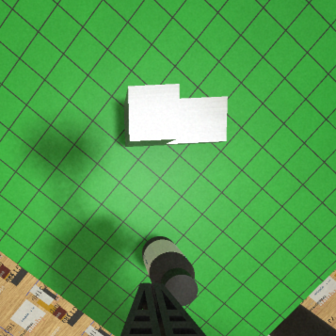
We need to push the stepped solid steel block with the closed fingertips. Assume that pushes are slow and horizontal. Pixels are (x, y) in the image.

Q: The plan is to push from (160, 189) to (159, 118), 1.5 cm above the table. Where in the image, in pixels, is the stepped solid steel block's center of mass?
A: (162, 120)

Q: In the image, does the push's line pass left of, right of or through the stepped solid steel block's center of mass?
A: Through it

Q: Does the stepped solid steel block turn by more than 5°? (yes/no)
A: no
